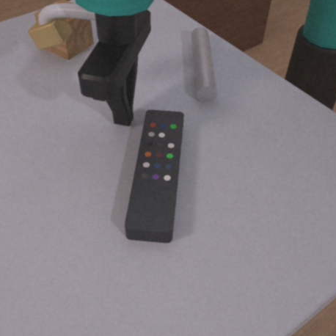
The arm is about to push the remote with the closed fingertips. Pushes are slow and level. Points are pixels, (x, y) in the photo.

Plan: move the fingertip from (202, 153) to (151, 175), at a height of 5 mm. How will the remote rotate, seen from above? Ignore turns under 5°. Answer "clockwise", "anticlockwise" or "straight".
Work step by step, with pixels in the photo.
In the photo, it goes mostly left.
The center of mass is at (157, 168).
The push's line passes through the center of mass.
Pushing left, through the center of mass, slides it with almost no turn.
Answer: straight
